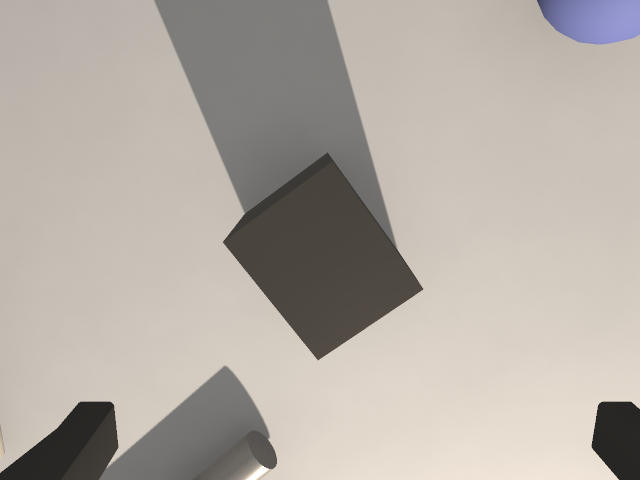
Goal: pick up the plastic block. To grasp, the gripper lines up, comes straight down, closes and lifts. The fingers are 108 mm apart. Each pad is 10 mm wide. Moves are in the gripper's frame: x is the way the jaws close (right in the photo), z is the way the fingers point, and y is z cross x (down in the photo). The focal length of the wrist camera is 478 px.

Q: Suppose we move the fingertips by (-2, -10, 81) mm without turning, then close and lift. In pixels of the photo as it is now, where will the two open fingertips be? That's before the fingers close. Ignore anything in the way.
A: (193, 272) and (473, 273)

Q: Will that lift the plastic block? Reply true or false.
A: false
